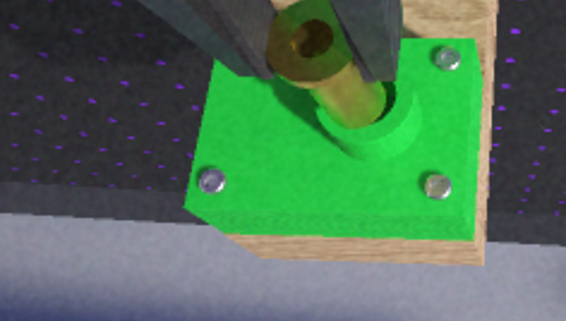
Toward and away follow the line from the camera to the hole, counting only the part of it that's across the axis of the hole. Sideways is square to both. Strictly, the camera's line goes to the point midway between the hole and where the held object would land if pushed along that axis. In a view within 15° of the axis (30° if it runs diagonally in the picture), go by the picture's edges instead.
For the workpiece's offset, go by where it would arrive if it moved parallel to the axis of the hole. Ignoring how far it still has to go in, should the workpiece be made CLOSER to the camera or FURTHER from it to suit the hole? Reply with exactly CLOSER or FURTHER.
FURTHER
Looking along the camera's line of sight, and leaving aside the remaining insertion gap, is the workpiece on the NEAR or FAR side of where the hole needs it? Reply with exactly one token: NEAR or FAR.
NEAR
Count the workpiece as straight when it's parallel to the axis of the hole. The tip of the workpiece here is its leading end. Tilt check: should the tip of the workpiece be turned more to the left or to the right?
left
